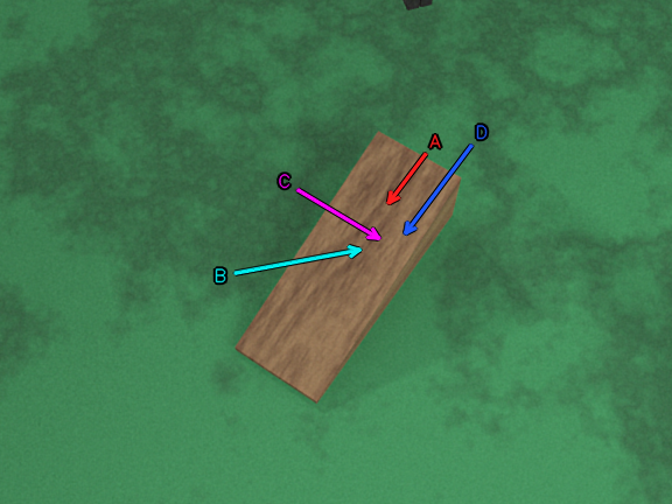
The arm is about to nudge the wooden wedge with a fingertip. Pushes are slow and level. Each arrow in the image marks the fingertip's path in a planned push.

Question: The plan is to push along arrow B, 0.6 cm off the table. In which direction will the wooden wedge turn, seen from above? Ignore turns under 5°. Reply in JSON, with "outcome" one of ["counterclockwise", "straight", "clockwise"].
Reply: {"outcome": "counterclockwise"}
